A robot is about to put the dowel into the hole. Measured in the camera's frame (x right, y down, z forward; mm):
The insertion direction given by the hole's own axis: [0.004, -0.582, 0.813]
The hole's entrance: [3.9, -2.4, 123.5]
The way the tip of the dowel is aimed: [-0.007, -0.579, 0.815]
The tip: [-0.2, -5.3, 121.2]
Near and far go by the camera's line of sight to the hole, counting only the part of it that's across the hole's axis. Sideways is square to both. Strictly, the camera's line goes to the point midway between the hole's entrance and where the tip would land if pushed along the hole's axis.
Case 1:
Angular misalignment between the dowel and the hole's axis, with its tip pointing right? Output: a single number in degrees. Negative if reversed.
-1

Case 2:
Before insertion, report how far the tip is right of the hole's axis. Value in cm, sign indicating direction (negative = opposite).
-0.40

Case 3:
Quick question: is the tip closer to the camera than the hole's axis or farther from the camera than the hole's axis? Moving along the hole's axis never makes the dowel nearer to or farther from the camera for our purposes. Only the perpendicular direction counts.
Closer

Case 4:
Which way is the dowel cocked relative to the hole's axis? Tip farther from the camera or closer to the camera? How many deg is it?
0 degrees
